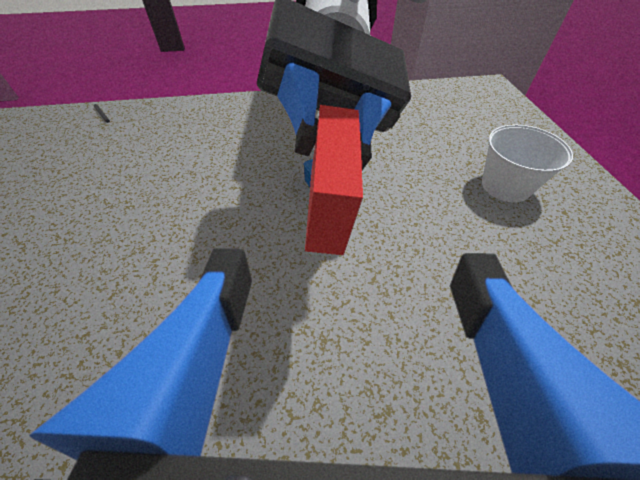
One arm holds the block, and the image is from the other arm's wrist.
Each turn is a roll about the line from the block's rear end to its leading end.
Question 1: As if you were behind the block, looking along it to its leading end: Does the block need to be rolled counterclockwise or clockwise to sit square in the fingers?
counterclockwise
